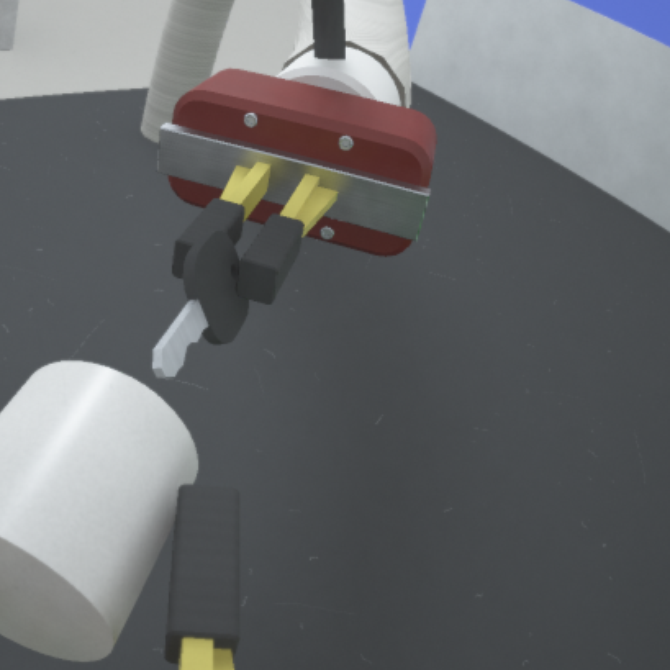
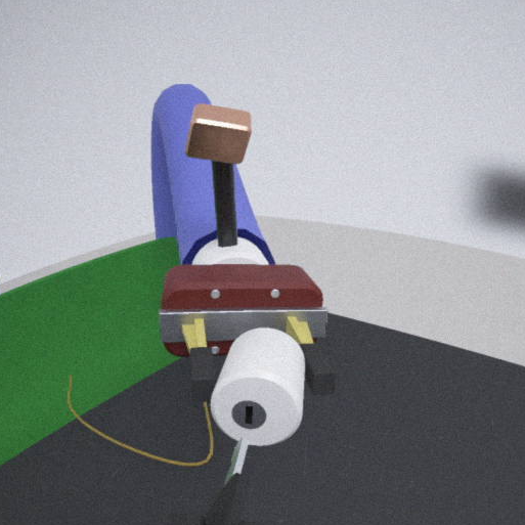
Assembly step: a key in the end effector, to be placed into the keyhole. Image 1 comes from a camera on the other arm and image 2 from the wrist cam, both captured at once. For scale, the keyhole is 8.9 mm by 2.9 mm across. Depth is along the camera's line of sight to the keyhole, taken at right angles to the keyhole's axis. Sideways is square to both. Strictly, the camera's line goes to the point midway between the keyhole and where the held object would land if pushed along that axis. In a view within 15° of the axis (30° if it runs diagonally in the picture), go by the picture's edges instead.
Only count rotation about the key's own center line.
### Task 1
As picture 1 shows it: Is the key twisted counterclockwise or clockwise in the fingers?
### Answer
Counterclockwise
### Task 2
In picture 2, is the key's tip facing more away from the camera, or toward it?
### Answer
Away
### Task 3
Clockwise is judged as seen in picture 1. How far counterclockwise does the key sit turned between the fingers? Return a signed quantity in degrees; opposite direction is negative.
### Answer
27
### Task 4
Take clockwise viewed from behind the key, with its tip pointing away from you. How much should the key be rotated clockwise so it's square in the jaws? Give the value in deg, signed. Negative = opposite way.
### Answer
-27
